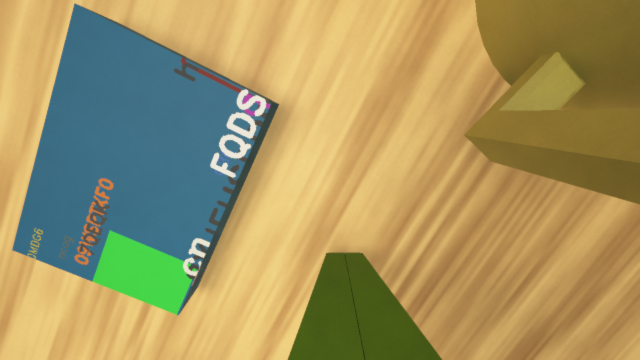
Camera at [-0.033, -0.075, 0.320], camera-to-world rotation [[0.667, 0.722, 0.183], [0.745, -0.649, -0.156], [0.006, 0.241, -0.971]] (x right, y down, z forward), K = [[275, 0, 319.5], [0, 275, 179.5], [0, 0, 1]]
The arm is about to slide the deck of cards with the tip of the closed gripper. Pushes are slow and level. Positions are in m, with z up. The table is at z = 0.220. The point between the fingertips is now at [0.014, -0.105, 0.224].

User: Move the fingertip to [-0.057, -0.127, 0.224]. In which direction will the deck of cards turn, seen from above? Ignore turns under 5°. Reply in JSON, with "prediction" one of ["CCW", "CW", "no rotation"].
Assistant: {"prediction": "CCW"}
